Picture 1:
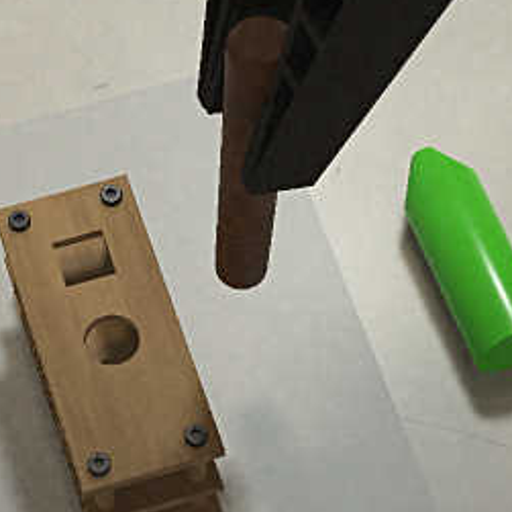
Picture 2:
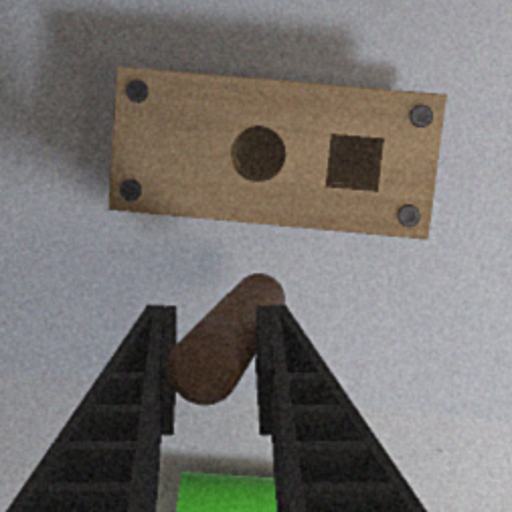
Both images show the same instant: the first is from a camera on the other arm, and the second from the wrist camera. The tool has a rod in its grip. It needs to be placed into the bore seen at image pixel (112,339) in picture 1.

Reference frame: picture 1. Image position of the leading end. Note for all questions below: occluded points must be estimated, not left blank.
(240, 268)
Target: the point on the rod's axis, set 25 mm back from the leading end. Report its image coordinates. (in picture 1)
(245, 214)
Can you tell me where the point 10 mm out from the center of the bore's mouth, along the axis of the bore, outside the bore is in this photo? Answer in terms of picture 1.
(109, 318)
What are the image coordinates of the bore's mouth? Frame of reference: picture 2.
(258, 154)
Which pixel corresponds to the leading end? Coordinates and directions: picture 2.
(260, 298)
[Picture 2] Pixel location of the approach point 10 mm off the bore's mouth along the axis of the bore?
(256, 155)
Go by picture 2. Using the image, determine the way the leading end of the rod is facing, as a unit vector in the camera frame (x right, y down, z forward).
[0.15, -0.20, 0.97]
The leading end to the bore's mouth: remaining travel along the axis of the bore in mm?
8 mm
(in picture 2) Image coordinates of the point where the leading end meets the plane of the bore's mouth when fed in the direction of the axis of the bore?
(261, 292)
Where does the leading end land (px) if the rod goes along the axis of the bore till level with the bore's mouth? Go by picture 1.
(239, 287)
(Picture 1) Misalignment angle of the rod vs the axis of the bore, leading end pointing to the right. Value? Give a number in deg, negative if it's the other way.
-1
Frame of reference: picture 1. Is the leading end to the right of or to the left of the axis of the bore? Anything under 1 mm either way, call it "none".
right
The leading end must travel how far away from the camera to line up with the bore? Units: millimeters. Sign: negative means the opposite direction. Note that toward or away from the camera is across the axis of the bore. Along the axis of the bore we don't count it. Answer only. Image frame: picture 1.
-13
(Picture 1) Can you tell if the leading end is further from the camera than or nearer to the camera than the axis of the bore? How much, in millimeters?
further, 13 mm
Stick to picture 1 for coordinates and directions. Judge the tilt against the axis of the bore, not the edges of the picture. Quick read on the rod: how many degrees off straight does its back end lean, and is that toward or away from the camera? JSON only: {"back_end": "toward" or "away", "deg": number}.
{"back_end": "toward", "deg": 5}
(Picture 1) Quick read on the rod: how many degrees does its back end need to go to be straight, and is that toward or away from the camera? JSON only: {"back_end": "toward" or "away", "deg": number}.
{"back_end": "away", "deg": 5}
